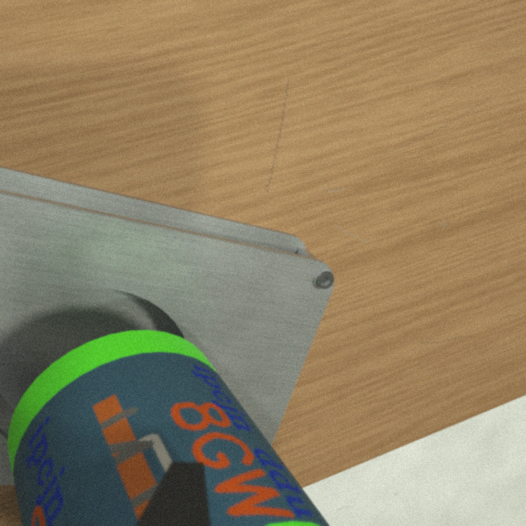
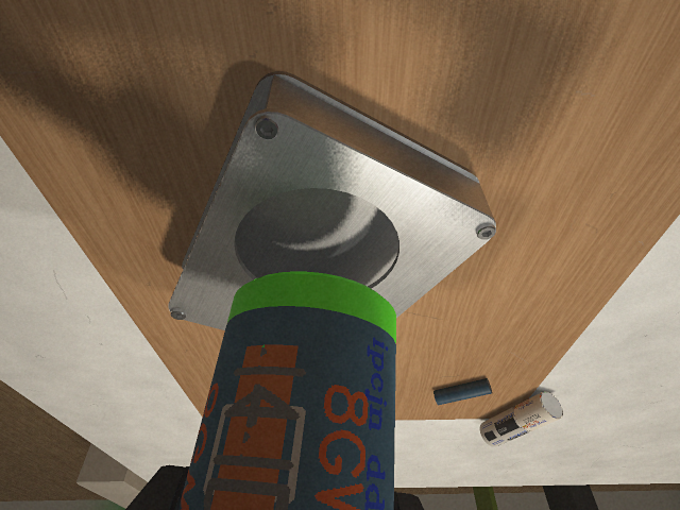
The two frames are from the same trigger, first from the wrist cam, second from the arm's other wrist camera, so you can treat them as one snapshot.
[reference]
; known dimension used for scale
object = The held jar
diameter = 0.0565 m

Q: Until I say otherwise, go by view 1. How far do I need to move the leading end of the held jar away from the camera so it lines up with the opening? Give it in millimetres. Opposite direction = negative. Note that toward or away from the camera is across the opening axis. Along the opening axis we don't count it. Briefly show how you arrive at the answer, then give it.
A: View 1: leading end at (118, 415), opening at (90, 379)
View 2: leading end at (315, 309), opening at (317, 253)
Let g be the gap along the axis, d the offset away from view 1's camera, and s the offset to the right in view 1
s ≈ 6.6 mm
In view 1 it looks 10.7 mm out along the axis: 0.56 g + 0.83 d - 0.03 s = 10.7
In view 2 it looks 19.7 mm out along the axis: 0.74 g - 0.09 d + 0.67 s = 19.7
Solving: g = 20.6 mm, d = -0.7 mm
Answer: 0.7

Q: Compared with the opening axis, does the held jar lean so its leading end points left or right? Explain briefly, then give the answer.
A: Leading end at (118, 415)
20 mm back along its center line: (141, 466)
If it were straight, that would be at (126, 466)
The difference has a component of 15.8 px right
At about 4.25 px/mm, that's 15.8 / 4.25 = 3.7 mm
Its rear end leans asin(3.7 / 20) = 11° that way, so its leading end points left
Answer: Left

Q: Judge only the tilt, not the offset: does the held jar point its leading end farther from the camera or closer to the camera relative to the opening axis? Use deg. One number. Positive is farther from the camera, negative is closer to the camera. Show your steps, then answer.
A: If it were straight, the held jar would be seen about 38° from end-on
It's seen about 43° from end-on
Its rear end leans 43 - 38 = 5° farther from the camera, so its leading end points closer to the camera
Answer: -5
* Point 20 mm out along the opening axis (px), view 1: (93, 421)
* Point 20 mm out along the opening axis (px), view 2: (316, 296)
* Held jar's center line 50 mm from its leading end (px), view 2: (294, 469)
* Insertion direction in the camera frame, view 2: [-0.01, -0.74, 0.67]
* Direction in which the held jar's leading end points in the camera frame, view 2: [0.09, -0.84, 0.54]
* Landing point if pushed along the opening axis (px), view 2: (317, 265)
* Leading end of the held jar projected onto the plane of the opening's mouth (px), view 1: (112, 373)
